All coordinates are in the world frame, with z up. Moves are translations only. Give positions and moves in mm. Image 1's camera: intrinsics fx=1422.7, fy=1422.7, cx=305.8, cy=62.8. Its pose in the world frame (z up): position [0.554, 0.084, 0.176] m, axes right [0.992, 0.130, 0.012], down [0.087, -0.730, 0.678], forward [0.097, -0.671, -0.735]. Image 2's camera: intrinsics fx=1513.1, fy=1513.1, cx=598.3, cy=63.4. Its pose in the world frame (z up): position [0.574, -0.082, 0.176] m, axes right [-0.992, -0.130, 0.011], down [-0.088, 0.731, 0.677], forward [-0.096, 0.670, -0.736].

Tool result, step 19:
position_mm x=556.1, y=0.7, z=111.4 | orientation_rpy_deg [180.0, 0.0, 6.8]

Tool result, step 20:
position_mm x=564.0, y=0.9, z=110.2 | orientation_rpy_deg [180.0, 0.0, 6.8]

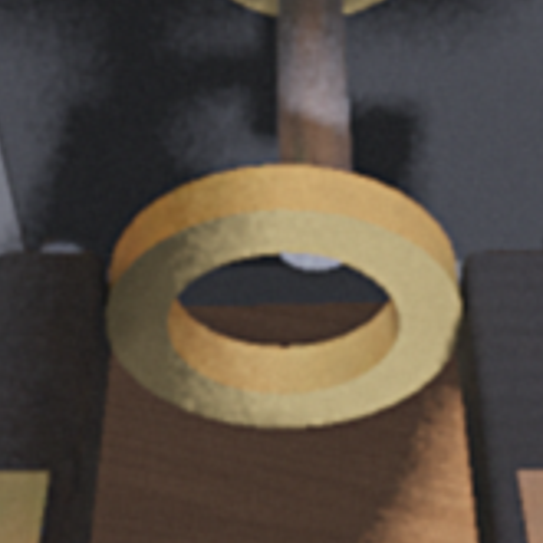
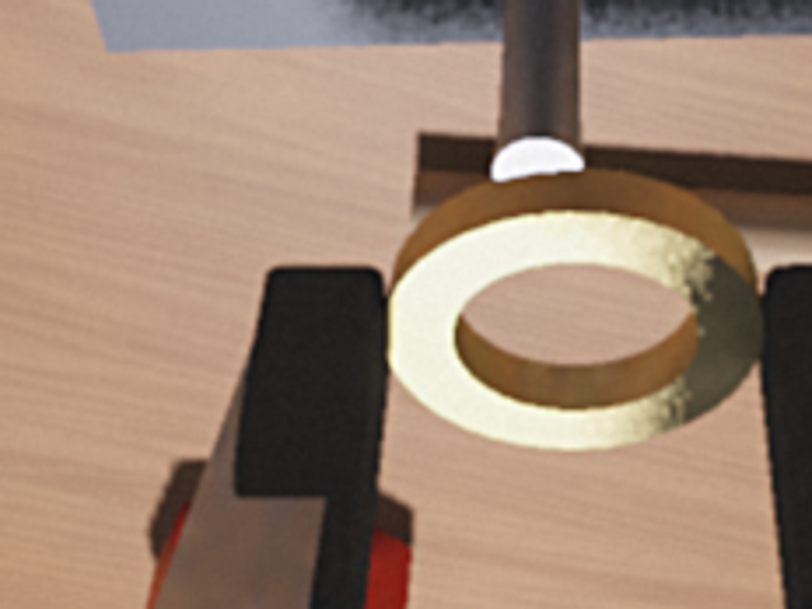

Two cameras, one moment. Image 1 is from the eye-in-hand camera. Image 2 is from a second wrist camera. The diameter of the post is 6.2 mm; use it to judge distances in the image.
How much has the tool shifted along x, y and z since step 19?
x=7.9, y=0.2, z=-1.2
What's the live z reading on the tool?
110.2
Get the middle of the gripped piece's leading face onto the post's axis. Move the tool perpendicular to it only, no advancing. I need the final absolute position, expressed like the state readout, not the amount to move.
x=567.1, y=-3.2, z=110.2
